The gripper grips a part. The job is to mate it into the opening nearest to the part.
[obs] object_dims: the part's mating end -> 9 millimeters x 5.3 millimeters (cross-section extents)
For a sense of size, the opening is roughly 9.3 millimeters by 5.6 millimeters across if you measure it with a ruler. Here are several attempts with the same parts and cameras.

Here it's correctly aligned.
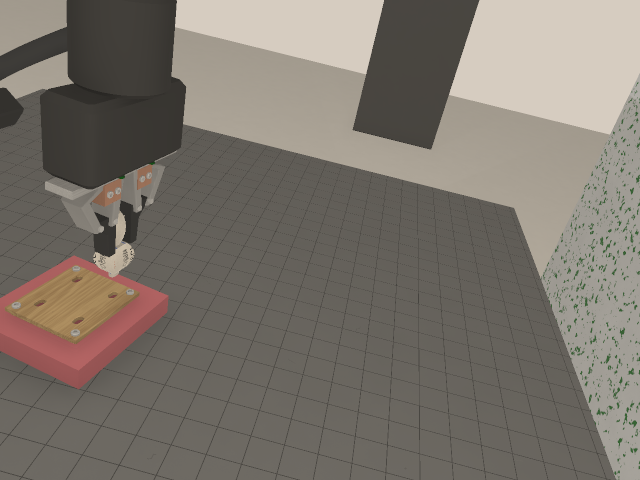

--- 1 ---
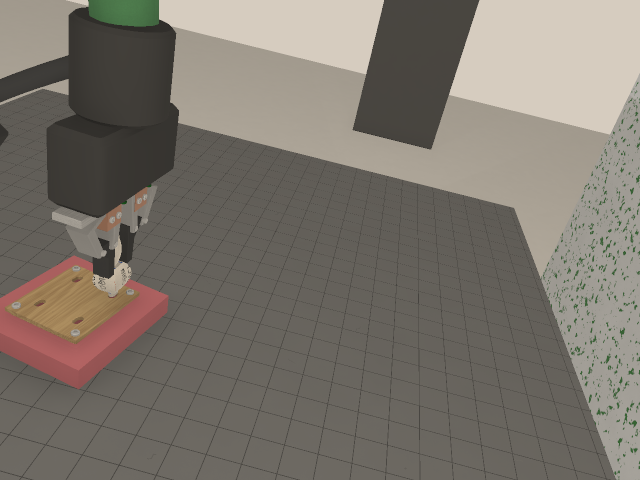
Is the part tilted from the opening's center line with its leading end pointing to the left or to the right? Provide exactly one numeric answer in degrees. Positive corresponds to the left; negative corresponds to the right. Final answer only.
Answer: -3.1
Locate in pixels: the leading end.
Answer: (113, 293)
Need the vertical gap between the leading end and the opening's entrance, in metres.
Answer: 0.0010 m

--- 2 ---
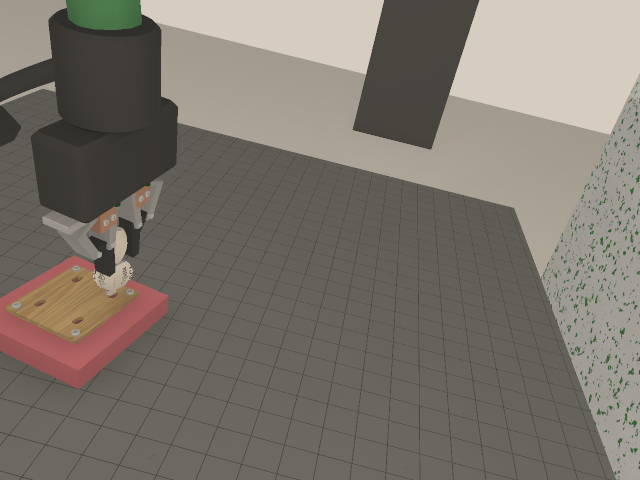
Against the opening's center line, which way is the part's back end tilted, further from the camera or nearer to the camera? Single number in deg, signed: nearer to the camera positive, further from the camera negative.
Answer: -7.2
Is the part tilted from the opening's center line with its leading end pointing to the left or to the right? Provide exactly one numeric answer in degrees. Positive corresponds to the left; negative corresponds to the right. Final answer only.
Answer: 4.4
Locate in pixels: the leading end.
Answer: (110, 293)
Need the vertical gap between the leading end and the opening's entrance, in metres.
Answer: 0.0025 m

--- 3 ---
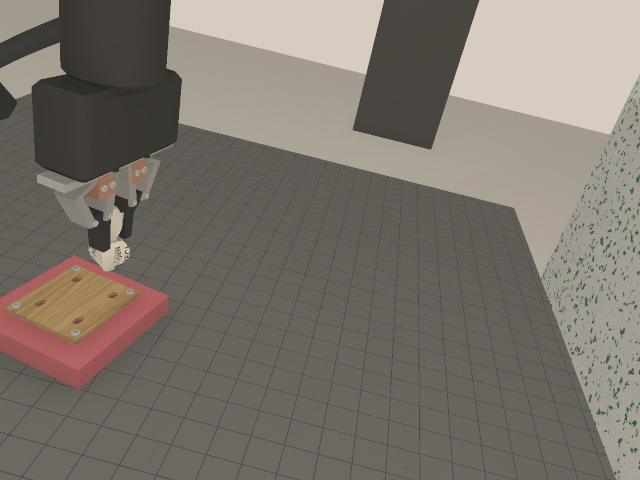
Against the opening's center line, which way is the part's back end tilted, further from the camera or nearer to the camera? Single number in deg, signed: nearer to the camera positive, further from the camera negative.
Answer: 3.9
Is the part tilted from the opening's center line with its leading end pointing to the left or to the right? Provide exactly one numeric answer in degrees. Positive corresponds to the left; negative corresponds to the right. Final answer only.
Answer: 0.8
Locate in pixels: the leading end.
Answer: (108, 268)
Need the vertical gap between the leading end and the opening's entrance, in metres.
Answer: 0.0268 m

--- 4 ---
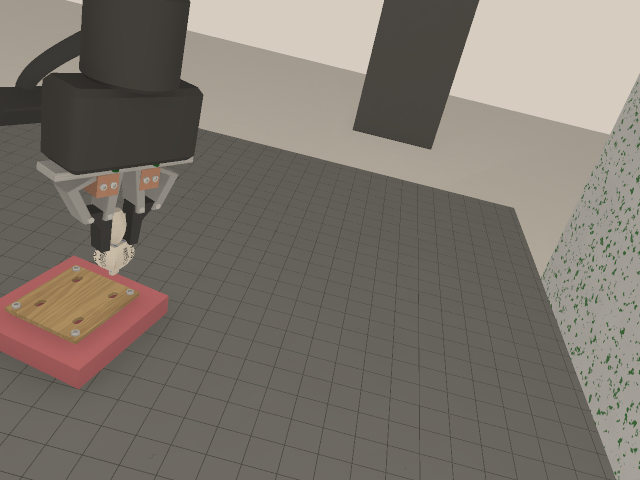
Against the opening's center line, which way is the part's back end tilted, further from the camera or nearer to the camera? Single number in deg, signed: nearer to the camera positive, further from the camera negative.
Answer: -0.2
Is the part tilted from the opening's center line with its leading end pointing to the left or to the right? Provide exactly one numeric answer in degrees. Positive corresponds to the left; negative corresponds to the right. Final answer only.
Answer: 0.4
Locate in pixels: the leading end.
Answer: (113, 272)
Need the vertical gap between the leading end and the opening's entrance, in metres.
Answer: 0.0220 m
